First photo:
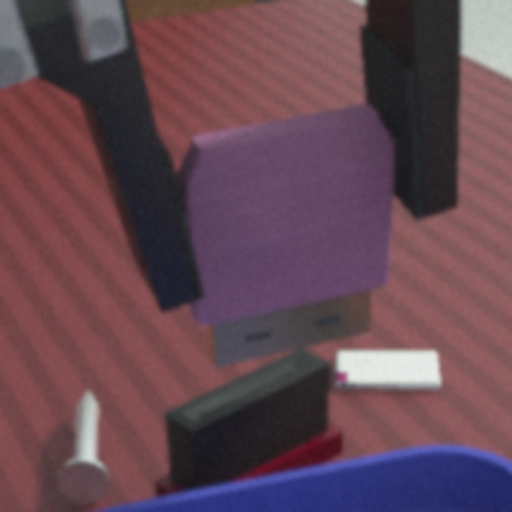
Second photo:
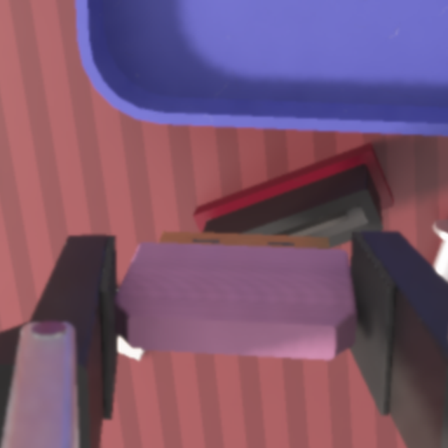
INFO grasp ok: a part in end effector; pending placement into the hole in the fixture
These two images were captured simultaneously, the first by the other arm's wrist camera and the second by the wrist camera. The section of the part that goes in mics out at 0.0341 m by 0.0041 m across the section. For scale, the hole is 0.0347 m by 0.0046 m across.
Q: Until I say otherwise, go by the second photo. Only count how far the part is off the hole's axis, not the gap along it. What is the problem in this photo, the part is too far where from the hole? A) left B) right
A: A
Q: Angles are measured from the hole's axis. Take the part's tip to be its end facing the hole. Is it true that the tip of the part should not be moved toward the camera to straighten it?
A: No
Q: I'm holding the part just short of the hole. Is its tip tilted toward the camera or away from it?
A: Away from the camera.
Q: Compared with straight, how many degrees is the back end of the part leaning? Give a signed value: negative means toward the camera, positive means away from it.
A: -4°
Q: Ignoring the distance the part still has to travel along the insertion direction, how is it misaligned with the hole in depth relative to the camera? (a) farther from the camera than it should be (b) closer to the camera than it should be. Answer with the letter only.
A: b
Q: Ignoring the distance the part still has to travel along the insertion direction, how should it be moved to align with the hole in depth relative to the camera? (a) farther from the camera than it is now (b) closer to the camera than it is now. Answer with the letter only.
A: a
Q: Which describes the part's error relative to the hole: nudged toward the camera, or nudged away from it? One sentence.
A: It's nudged toward the camera.
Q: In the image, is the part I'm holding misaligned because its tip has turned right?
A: No
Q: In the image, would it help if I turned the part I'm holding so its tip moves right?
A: Yes
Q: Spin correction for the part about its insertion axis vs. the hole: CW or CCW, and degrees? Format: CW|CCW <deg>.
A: CCW 24
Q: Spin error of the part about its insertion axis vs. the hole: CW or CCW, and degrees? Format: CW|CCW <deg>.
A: CW 24
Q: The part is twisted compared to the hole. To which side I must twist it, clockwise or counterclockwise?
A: Counterclockwise
